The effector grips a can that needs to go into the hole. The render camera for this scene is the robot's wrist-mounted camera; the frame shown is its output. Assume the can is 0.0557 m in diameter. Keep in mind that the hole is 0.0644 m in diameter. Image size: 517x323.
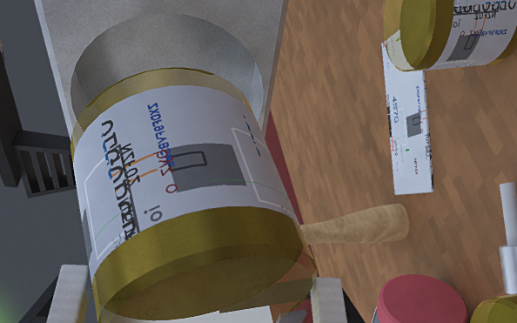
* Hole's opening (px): (169, 105)
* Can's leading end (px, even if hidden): (165, 140)
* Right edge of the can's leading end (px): (245, 127)
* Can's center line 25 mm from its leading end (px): (183, 205)
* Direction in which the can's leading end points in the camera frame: [-0.27, -0.84, 0.46]
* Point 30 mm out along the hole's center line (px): (174, 169)
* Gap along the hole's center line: 22.7 mm
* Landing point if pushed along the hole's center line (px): (162, 92)
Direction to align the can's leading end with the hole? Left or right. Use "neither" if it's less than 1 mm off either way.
Right
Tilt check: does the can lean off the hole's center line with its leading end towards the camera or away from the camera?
Towards
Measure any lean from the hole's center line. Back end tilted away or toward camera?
away
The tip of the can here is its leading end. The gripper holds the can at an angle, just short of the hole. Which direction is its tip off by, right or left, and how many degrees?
Left, 9 degrees
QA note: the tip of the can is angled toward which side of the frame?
Left
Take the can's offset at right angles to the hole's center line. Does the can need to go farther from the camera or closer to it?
Farther from the camera, by 5.2 mm.
